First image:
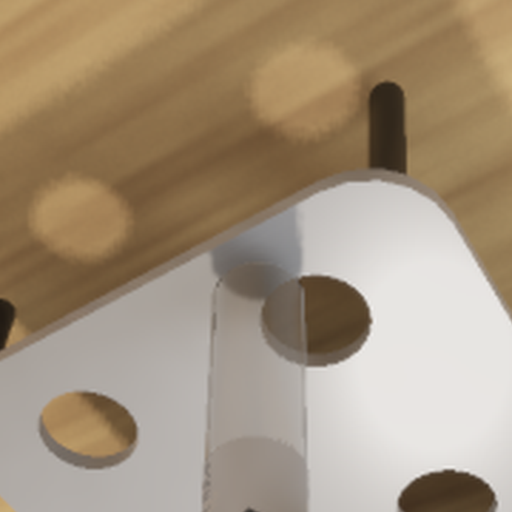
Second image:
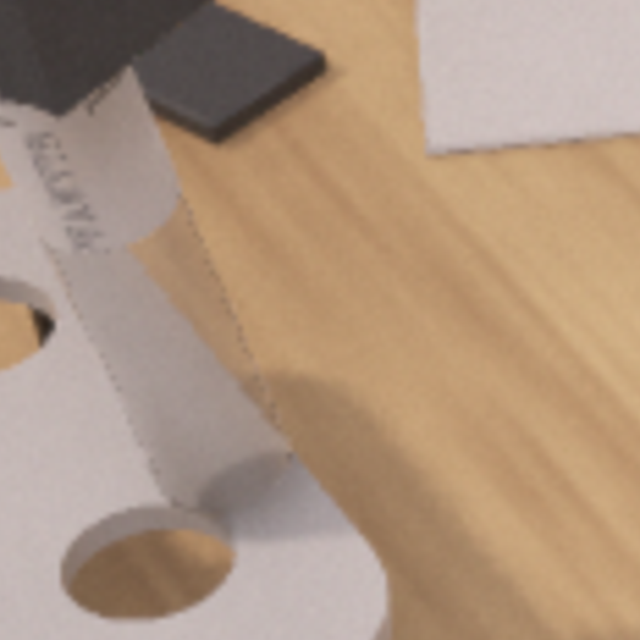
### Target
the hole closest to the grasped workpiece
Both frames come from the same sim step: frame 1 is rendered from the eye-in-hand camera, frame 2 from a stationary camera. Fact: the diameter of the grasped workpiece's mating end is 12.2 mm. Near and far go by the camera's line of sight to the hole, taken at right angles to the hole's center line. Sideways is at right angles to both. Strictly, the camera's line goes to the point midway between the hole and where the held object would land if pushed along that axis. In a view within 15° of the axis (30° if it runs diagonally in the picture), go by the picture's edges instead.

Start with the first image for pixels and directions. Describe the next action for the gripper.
Tilt the grasped workpiece's back end 3 degrees to the left and 7 degrees toward the viewer, pivoting on its tip. Shift the grasped workpiece 0.8 cm to the right and 0.6 cm away from the viewer. Then push it straight in.
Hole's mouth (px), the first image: (315, 322)
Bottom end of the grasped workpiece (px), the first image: (258, 294)
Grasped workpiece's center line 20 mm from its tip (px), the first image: (256, 404)
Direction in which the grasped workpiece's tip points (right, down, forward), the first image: [0.04, -0.79, 0.62]
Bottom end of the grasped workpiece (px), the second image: (227, 471)
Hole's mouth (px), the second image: (148, 561)
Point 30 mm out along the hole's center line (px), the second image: (71, 292)
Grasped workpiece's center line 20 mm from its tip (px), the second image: (152, 304)
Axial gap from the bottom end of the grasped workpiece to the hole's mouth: 0.4 cm
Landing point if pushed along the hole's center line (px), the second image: (235, 500)
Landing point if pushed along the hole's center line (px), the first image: (259, 279)
